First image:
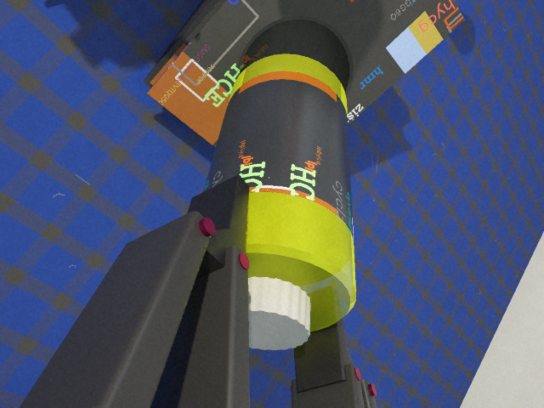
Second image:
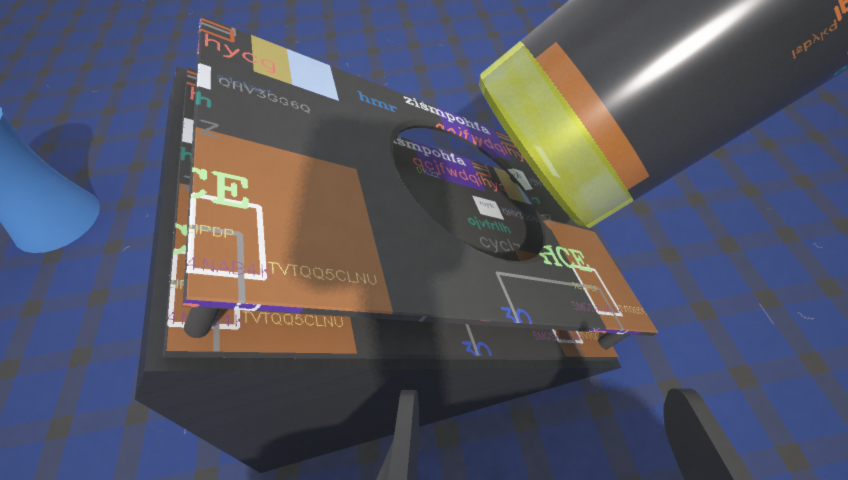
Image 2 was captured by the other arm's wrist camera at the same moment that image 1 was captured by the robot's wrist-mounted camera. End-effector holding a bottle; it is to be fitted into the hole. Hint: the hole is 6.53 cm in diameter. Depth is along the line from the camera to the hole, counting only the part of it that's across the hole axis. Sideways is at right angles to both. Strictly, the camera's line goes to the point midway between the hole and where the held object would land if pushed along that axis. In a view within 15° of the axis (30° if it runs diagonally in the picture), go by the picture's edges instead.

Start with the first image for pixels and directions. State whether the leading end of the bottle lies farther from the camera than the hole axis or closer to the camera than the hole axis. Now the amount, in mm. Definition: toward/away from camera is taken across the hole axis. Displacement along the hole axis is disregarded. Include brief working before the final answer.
The first image: leading end at [288, 106], hole at [295, 80]
The second image: leading end at [531, 154], hole at [475, 185]
Let g be the gap along the axis, d the offset away from the first image's camera, and s the offset to the right in the first image
s ≈ -10.6 mm
In the first image it looks 8.9 mm out along the axis: 0.37 g + 0.93 d + 0.05 s = 8.9
In the second image it looks 20.2 mm out along the axis: 0.89 g + 0.39 d - 0.22 s = 20.2
Solving: g = 18.9 mm, d = 2.6 mm
Answer: 2.6 mm farther
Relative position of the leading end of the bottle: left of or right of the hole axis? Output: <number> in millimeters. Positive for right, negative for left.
-10.6
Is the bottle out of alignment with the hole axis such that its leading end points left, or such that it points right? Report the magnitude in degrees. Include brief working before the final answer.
Leading end at [288, 106]
50 mm back along its center line: [280, 169]
If it were straight, that would be at [309, 147]
The difference has a component of 36.0 px left
At about 2.19 px/mm, that's 36.0 / 2.19 = 16.4 mm
Its rear end leans asin(16.4 / 50) = 19° that way, so its leading end points right
Answer: 19° right
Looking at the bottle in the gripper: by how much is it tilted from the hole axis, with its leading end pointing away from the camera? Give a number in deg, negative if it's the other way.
-5
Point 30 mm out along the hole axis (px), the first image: [307, 99]
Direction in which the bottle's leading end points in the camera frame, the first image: [0.09, -0.75, 0.65]
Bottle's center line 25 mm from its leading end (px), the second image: [596, 107]
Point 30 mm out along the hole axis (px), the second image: [530, 119]
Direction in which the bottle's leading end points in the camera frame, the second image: [-0.76, 0.54, 0.36]
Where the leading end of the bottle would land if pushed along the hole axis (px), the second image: [498, 191]
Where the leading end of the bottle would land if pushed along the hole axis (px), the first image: [282, 94]
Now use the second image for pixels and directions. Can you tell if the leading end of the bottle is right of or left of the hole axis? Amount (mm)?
7.6 mm right
